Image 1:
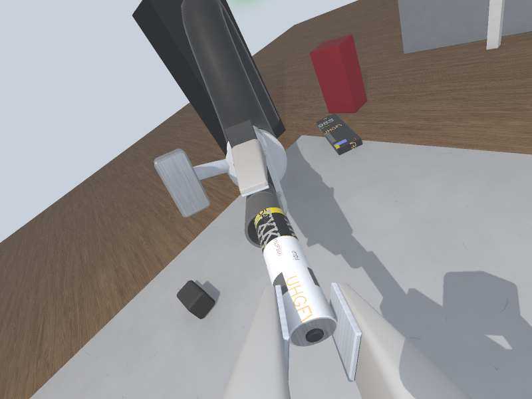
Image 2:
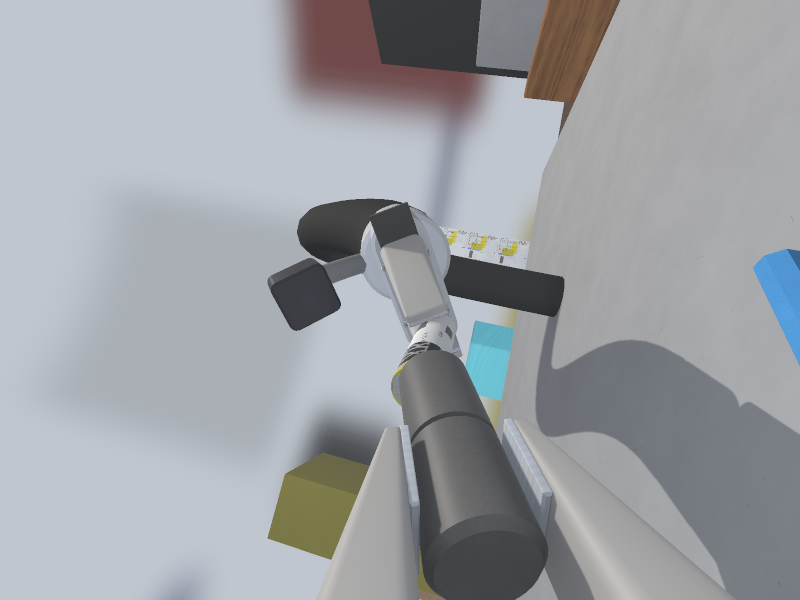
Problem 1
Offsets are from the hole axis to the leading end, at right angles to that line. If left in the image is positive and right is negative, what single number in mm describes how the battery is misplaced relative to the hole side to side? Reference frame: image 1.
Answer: -2.8 mm
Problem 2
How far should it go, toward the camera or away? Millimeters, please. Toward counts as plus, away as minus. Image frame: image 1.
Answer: -5.2 mm
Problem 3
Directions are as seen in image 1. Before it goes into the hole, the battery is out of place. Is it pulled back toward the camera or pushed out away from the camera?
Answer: Pulled back
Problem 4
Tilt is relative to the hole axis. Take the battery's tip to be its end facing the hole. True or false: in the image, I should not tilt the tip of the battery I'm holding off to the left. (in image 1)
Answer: True
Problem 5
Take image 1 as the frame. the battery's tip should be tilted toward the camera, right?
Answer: no
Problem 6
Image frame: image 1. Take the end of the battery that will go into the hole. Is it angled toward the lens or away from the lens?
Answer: Toward the lens
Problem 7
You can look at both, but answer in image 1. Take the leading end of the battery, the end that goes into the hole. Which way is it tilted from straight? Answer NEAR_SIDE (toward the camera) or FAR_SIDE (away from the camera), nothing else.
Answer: NEAR_SIDE
